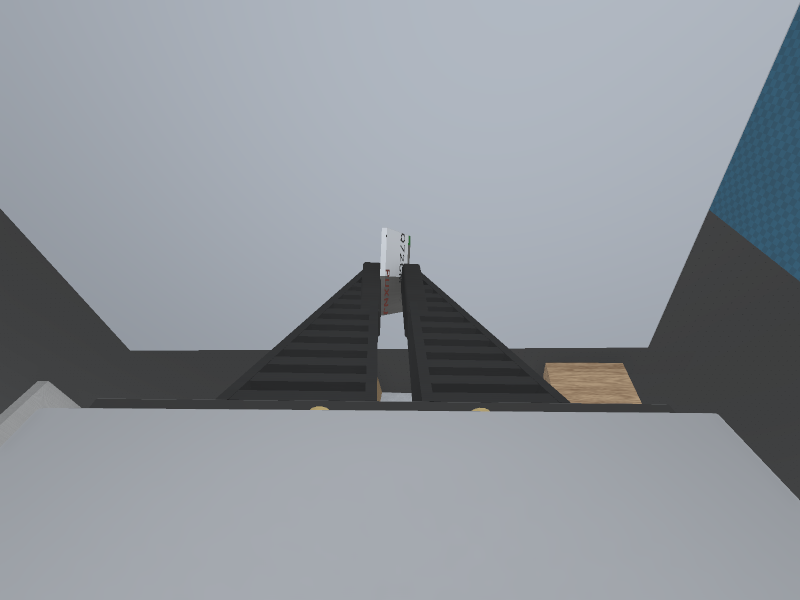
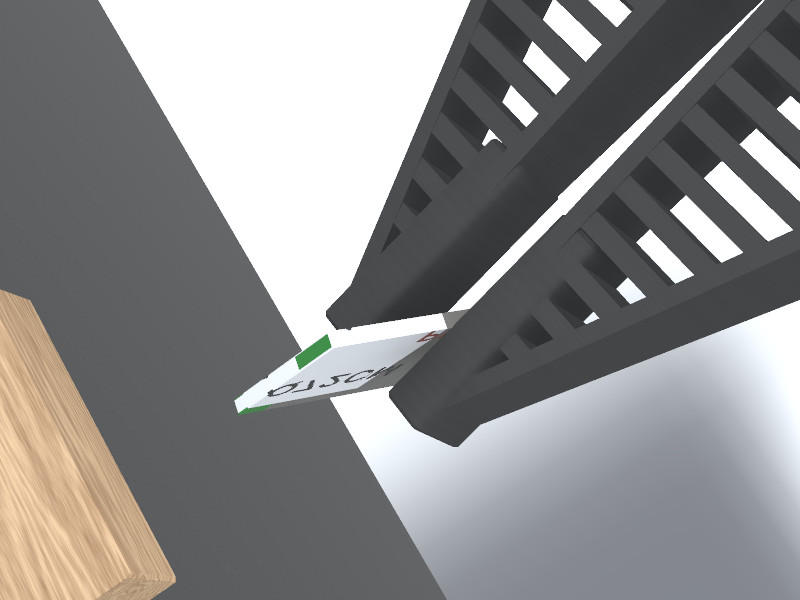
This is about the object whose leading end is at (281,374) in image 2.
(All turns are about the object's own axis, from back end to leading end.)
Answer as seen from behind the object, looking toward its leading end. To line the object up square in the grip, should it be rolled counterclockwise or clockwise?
clockwise
